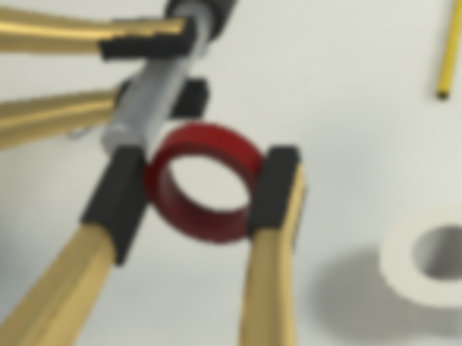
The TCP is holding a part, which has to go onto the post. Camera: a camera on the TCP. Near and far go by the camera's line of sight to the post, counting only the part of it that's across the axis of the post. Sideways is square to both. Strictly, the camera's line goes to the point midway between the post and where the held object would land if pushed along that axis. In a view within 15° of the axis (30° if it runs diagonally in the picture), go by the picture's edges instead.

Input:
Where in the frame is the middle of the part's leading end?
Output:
x=214, y=173

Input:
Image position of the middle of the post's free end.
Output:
x=124, y=148

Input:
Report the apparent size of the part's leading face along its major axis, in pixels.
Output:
125

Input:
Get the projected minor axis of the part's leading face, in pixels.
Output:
93

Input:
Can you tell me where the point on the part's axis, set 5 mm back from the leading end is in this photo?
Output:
x=207, y=188

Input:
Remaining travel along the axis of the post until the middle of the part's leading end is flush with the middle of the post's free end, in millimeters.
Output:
12 mm

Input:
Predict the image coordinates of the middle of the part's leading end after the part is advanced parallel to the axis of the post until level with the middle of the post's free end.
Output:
x=226, y=139

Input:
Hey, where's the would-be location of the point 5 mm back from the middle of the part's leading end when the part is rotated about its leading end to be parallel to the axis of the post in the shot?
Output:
x=208, y=189

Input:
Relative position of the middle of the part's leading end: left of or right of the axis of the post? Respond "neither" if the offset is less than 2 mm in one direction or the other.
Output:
Right

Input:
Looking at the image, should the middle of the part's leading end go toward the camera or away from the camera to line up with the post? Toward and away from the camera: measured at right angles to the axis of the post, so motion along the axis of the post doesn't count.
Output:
Away

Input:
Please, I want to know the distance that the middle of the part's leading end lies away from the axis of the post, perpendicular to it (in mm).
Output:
24
